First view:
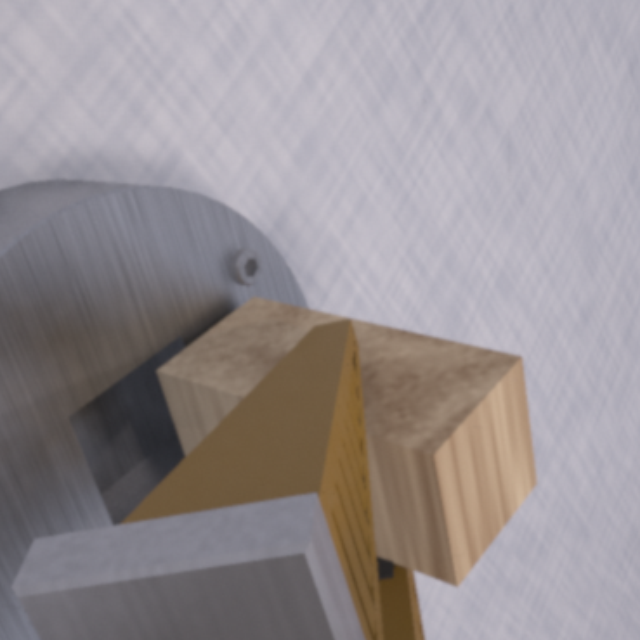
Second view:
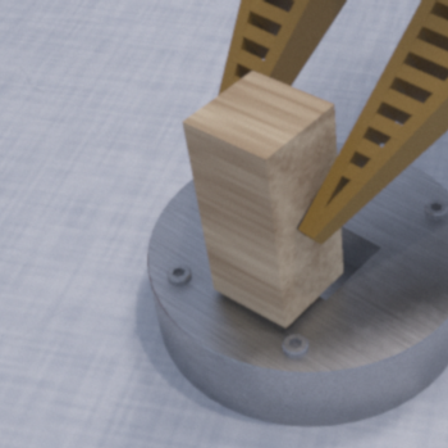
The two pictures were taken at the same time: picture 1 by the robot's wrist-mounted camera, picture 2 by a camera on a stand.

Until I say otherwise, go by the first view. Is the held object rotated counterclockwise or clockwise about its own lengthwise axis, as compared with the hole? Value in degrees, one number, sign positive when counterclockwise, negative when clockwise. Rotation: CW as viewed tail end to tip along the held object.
0.9

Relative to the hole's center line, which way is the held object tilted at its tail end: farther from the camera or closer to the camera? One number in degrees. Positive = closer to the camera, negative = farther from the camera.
-2.0

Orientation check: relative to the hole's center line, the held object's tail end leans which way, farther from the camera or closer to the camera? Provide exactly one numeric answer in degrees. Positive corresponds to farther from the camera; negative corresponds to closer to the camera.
2.0

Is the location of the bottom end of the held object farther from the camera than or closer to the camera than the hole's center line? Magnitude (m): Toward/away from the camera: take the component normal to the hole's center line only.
0.0114 m farther

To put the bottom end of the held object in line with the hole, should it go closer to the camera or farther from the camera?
Closer

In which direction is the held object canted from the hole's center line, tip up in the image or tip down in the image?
Up

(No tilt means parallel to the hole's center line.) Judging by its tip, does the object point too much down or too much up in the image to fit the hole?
up

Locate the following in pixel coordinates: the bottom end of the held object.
(224, 390)

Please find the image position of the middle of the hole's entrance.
(150, 436)

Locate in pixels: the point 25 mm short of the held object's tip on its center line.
(341, 425)

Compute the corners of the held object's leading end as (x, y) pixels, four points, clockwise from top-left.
(156, 370), (253, 296), (283, 406), (195, 485)

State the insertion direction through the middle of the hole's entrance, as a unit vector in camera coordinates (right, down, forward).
[-0.78, -0.13, 0.61]

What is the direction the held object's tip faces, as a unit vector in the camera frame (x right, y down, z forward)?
[-0.79, -0.18, 0.59]

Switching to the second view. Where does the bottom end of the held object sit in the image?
(278, 280)

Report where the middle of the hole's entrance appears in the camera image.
(318, 253)

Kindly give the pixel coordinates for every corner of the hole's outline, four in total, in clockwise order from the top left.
(254, 258), (311, 209), (381, 247), (326, 300)

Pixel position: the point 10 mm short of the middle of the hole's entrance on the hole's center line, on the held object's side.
(317, 225)

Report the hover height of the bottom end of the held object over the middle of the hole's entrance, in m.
0.0020

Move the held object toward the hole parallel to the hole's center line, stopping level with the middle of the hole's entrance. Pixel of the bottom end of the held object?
(279, 285)

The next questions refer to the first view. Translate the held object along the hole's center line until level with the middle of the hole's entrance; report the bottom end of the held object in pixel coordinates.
(216, 388)
